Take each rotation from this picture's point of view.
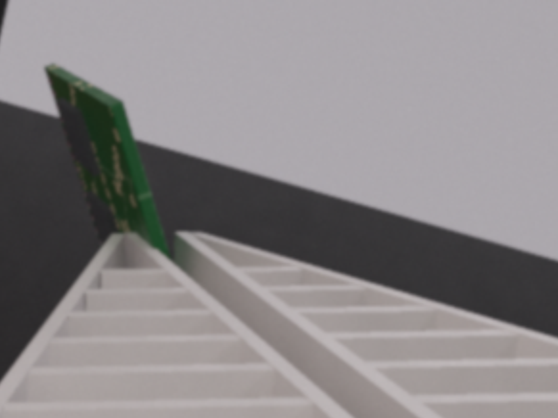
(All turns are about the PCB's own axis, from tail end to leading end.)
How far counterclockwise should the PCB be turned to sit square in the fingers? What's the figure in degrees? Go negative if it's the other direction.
-19.1

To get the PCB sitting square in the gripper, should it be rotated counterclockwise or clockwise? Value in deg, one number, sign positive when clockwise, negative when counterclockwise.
19.1
